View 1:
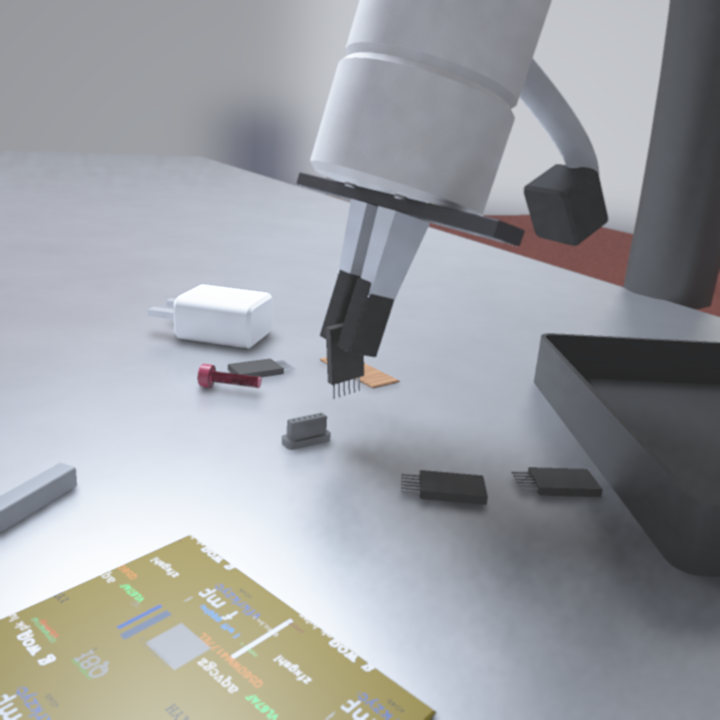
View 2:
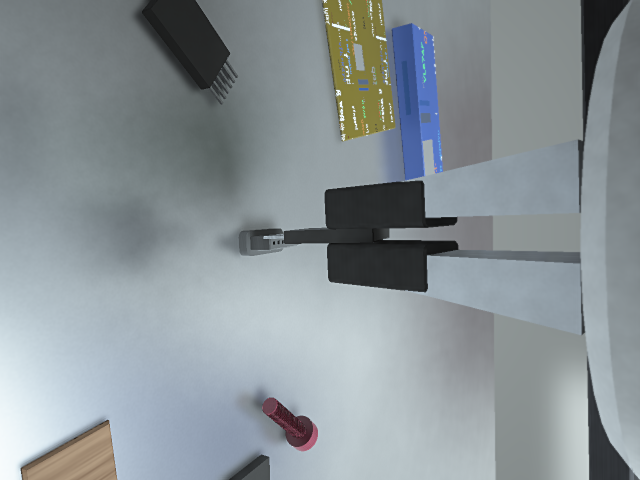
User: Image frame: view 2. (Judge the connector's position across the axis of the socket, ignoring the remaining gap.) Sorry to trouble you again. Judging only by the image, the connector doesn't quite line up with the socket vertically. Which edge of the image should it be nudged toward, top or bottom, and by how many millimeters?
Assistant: Bottom, 1.7 mm
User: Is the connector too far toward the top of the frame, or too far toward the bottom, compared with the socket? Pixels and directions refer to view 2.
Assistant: Too far toward the top
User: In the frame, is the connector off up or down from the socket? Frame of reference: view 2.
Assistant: up
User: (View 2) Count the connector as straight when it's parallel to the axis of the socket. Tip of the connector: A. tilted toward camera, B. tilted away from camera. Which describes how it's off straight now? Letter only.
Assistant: A
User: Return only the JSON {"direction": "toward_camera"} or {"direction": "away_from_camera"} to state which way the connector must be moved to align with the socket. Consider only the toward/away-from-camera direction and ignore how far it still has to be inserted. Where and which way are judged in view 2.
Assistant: {"direction": "away_from_camera"}
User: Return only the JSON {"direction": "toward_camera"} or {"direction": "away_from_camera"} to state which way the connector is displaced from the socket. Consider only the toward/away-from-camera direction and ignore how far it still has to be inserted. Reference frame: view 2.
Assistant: {"direction": "toward_camera"}
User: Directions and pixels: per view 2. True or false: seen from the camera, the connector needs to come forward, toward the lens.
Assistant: False
